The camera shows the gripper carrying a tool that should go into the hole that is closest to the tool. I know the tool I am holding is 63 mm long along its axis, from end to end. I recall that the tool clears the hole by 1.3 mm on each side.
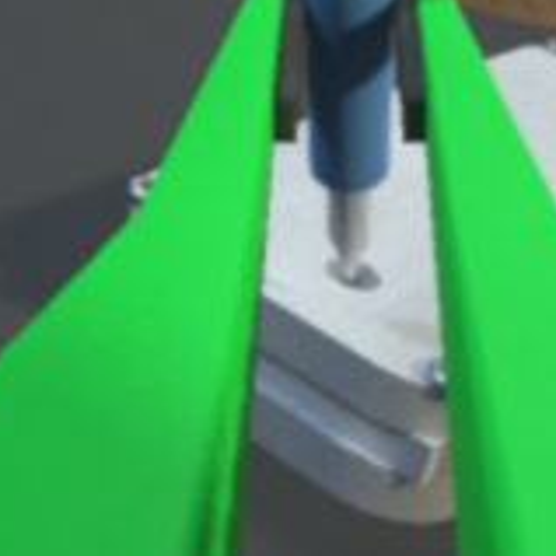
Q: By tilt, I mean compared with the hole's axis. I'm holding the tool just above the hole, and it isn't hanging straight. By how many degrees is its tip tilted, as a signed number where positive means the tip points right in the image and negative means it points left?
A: 12°
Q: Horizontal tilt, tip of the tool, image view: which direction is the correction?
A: Left
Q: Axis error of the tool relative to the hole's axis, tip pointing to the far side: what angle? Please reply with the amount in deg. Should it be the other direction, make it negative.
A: +22
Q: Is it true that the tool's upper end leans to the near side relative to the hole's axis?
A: Yes
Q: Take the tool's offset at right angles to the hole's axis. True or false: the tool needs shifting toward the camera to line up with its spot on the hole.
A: False
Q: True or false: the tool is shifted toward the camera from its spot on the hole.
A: True
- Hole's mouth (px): (353, 273)
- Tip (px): (349, 277)
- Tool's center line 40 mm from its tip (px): (349, 47)
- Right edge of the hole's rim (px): (381, 283)
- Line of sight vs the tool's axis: 42 deg
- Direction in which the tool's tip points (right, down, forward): [0.00, 0.79, 0.61]
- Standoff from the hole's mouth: 6 mm
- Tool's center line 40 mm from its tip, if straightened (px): (436, 5)
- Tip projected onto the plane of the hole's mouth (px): (336, 317)
